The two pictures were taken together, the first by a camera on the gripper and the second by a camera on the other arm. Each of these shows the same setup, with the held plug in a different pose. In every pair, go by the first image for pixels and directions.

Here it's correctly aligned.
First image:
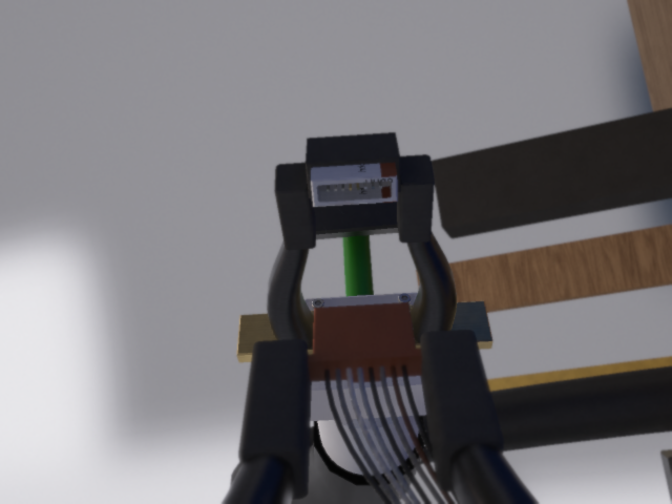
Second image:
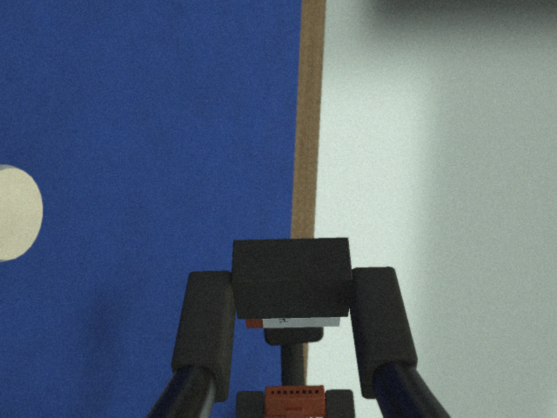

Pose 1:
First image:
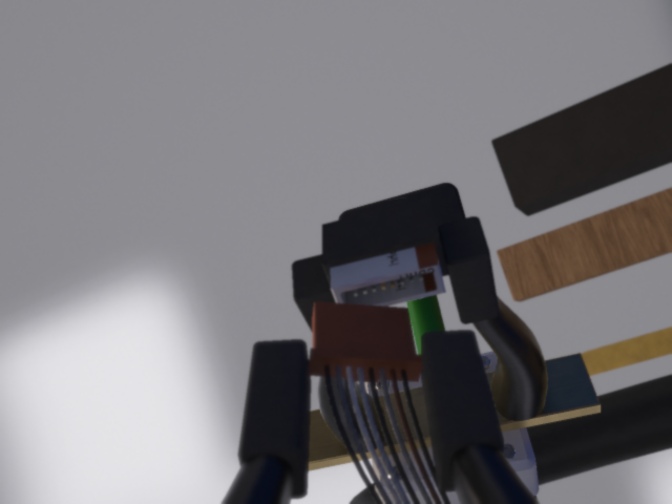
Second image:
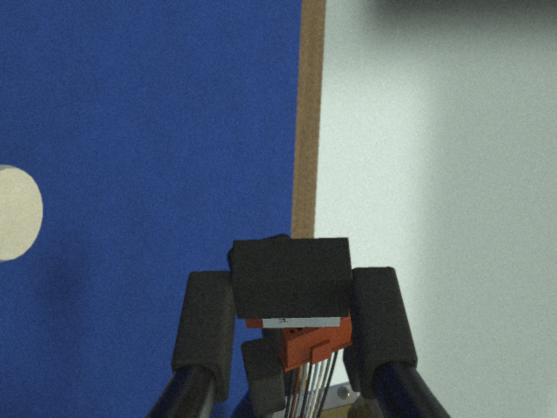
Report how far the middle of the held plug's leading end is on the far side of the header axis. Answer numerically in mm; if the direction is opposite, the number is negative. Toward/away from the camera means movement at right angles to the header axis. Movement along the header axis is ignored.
1

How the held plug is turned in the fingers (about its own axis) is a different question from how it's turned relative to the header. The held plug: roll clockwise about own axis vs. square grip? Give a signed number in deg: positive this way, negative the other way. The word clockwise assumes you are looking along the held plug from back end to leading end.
10

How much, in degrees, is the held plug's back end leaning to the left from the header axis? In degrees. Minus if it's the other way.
-1

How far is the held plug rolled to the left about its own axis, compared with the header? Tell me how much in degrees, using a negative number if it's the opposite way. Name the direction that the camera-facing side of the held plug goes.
-22

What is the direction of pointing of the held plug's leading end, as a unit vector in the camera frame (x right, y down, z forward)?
[-0.03, -0.57, 0.82]

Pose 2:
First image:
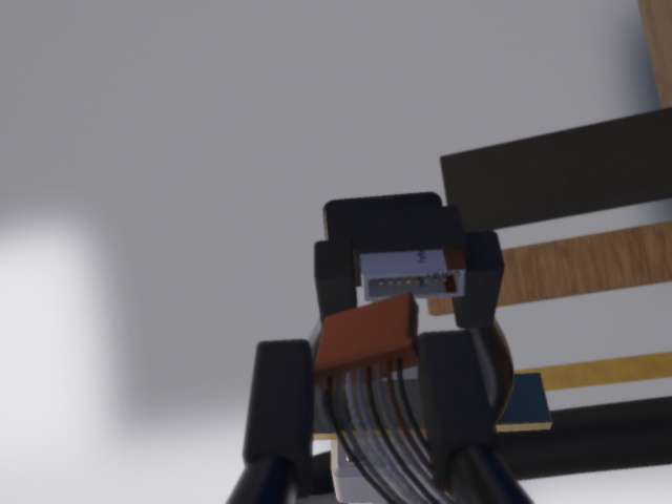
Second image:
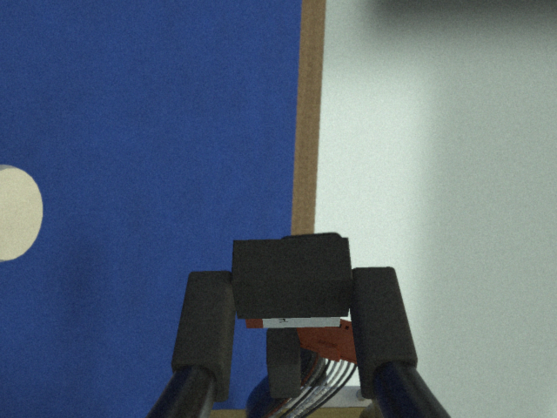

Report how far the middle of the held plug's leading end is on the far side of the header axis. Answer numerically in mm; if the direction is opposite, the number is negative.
-5

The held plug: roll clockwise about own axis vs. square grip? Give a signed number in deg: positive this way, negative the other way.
-23

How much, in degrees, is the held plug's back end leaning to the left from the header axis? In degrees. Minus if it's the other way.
7

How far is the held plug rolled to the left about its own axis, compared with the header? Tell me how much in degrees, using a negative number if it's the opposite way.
23

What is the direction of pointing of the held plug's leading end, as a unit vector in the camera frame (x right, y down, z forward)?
[0.12, -0.58, 0.81]

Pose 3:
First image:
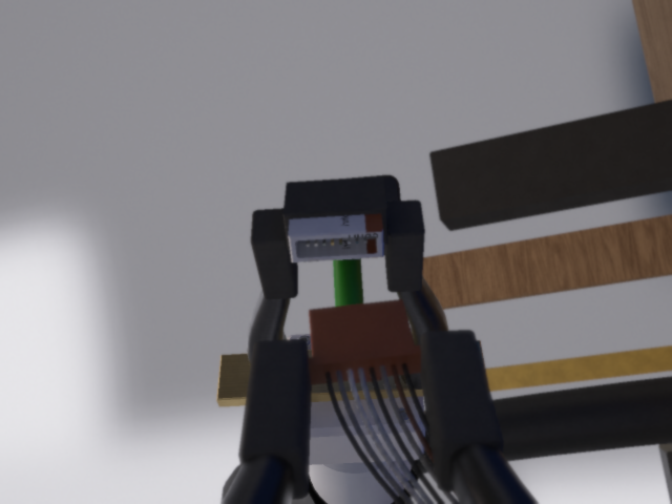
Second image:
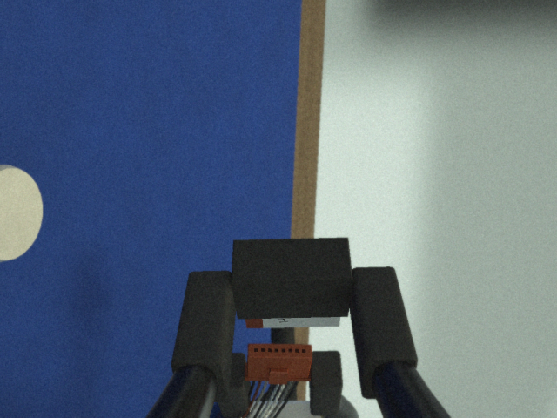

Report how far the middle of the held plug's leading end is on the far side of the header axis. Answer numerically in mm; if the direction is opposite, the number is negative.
-4

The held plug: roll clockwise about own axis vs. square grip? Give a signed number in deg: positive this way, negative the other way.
0

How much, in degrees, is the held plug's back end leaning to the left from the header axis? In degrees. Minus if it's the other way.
-4

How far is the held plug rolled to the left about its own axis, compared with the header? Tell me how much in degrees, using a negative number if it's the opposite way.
0

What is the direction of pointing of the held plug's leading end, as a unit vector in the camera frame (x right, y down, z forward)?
[-0.09, -0.57, 0.81]
